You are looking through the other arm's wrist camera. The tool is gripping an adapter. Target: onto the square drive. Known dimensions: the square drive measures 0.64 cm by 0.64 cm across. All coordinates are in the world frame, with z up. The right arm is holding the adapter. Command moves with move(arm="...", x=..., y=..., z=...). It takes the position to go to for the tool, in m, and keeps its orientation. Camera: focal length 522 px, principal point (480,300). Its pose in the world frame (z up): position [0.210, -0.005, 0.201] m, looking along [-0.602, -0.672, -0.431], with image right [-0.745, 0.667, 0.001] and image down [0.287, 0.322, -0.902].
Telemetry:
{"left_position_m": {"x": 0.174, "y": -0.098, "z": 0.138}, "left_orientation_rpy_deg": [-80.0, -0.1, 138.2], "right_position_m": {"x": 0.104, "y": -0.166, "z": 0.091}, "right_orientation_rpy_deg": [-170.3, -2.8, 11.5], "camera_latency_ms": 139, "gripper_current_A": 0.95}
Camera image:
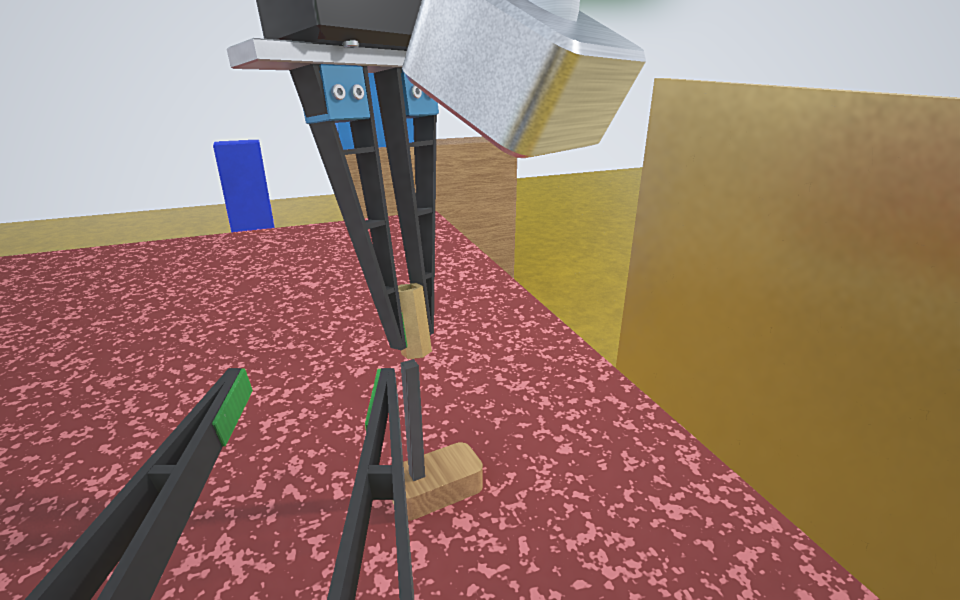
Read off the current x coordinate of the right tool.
0.104 m

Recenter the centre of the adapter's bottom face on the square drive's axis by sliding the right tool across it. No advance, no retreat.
move(arm="right", x=0.104, y=-0.171, z=0.091)

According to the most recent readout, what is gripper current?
0.95 A
